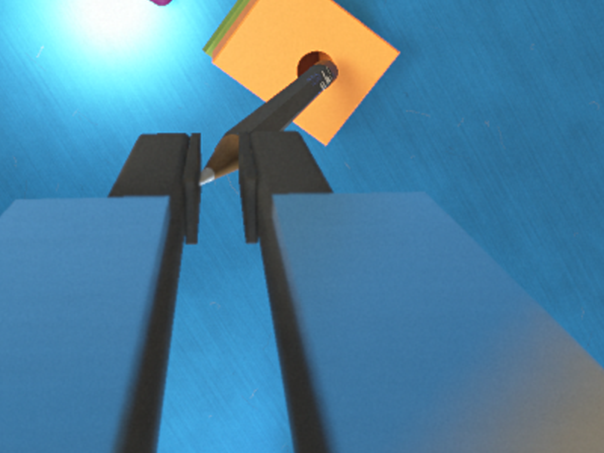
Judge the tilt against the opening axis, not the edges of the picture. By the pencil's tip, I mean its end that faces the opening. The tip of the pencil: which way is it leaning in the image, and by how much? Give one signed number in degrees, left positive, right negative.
-21.1°

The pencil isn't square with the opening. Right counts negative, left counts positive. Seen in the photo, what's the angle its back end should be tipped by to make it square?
-21.1°

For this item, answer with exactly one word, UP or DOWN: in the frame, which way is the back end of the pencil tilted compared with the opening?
DOWN

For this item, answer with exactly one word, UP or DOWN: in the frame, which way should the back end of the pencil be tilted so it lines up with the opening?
UP

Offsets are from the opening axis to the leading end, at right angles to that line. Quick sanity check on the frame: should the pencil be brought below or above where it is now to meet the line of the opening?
Below
